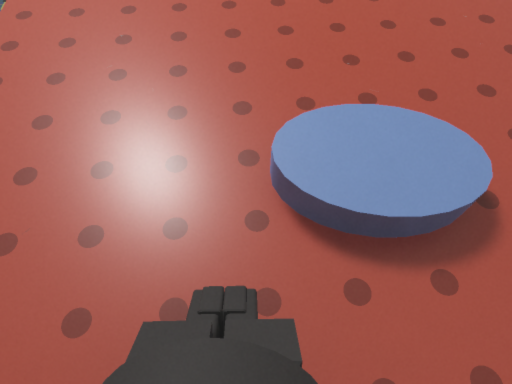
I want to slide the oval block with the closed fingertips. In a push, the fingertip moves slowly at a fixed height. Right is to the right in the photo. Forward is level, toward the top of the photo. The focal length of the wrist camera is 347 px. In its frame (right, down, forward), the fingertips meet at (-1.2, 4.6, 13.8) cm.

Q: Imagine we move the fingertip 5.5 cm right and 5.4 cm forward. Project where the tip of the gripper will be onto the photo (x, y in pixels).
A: (344, 194)

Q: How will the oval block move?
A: It slides along with almost no turn.
